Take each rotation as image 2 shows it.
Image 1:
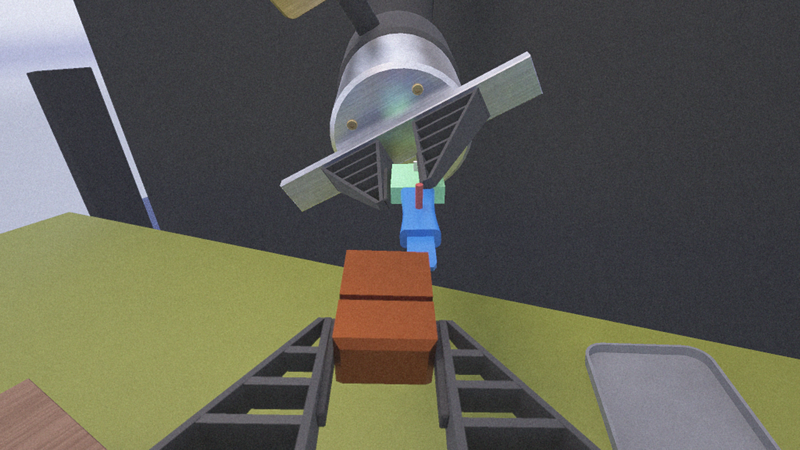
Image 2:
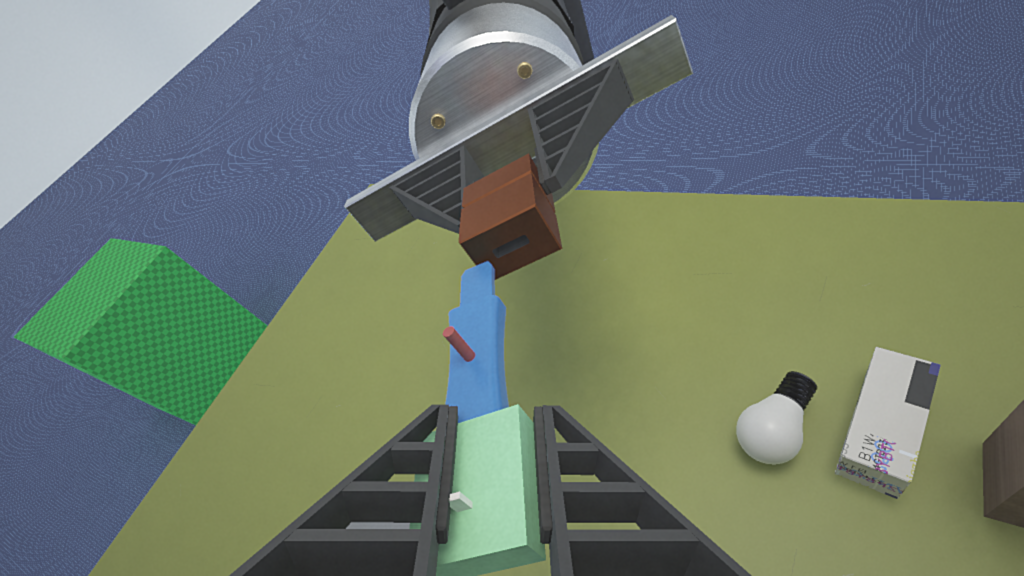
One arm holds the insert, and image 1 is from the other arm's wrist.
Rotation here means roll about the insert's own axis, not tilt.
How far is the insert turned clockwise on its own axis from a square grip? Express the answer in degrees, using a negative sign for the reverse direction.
-27
